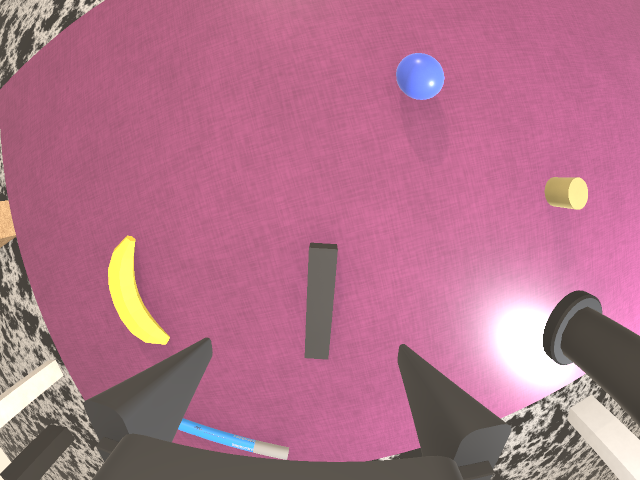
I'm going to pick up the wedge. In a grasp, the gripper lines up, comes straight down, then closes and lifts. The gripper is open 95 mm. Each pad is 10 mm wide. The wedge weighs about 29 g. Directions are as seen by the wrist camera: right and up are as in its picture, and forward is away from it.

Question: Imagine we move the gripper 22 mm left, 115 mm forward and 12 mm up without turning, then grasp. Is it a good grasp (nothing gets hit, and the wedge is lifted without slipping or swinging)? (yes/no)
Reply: yes

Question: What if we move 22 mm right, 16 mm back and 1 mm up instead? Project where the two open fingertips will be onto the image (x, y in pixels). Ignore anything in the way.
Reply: [246, 360] and [451, 359]
